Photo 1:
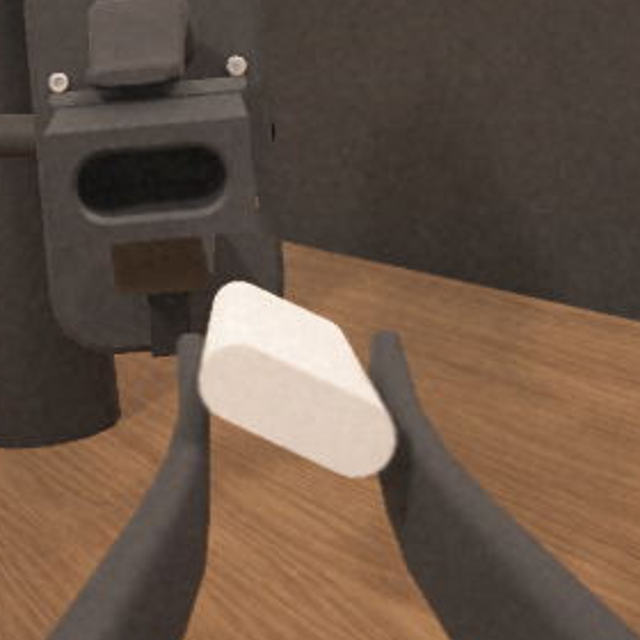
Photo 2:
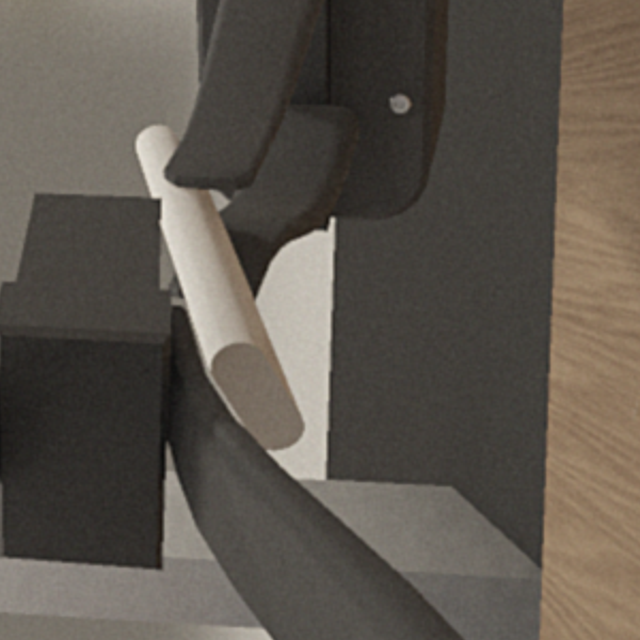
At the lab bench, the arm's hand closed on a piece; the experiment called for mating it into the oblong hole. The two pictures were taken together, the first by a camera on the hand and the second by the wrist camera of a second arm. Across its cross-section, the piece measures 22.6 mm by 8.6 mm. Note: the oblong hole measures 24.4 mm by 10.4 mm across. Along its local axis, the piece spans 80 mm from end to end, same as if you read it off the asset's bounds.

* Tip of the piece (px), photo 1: [279, 326]
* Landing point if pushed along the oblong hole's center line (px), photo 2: [258, 403]
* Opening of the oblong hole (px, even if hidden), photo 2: [97, 292]
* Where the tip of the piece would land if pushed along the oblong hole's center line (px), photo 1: [278, 324]
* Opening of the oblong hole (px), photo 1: [151, 183]
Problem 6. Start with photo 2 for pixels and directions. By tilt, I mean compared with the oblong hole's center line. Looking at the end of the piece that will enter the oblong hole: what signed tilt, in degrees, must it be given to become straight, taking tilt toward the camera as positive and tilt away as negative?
2°
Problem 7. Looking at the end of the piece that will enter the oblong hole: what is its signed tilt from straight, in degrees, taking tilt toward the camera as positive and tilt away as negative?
-2°
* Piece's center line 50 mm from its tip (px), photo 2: [199, 241]
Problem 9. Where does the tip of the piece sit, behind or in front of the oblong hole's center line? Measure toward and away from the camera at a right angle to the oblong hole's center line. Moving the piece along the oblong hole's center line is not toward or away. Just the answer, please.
Behind
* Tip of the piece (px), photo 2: [257, 397]
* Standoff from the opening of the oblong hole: 1.7 mm
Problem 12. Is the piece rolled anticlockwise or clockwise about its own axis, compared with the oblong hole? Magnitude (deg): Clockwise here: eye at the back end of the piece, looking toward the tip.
Clockwise, 30 degrees
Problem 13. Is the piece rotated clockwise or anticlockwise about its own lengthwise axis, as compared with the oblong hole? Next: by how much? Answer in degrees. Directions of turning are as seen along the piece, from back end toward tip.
Clockwise, 30 degrees
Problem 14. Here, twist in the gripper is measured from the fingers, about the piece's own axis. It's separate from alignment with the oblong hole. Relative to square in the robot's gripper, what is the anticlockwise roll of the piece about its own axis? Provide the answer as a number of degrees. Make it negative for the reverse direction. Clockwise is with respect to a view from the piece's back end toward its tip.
-26
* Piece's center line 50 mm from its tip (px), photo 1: [288, 371]
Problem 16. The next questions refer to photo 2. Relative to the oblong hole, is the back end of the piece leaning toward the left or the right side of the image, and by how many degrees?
Toward the left side, 10 degrees
